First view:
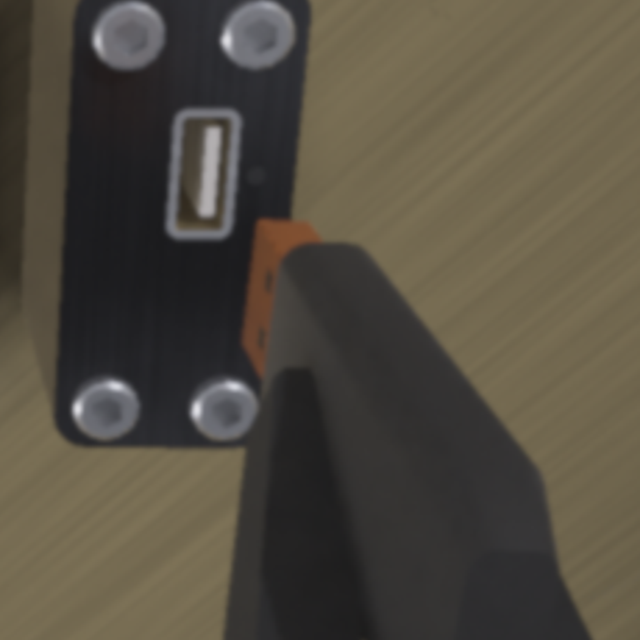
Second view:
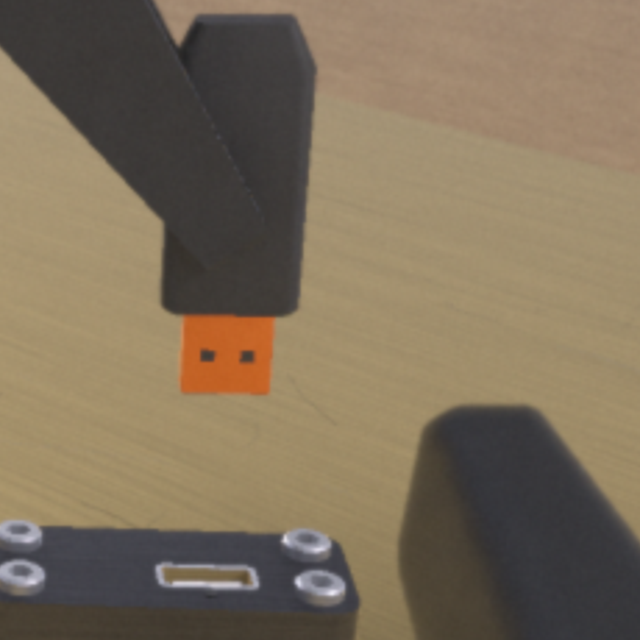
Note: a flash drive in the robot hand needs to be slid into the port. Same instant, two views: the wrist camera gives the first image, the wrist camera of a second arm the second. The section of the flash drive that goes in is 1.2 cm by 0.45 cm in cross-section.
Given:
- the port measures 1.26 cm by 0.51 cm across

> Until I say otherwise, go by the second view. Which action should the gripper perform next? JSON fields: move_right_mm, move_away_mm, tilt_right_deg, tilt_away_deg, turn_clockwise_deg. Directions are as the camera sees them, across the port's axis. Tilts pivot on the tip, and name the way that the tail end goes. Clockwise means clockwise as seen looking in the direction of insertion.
{"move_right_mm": 0.1, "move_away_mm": 0.0, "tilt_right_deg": 2, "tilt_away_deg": 0, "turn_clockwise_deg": -1}
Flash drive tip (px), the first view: (275, 283)
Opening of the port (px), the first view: (203, 174)
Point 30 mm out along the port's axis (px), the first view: (277, 285)
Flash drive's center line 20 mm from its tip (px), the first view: (341, 390)
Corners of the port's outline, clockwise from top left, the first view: (182, 117), (233, 116), (223, 230), (174, 231)
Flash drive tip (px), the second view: (223, 388)
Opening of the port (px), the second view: (207, 576)
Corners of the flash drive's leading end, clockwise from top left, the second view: (178, 381), (266, 382), (269, 395), (180, 394)
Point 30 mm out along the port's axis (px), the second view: (224, 384)
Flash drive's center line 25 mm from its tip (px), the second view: (234, 215)
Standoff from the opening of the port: 29 mm
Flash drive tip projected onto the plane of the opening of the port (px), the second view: (206, 576)
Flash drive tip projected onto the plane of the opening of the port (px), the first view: (203, 175)
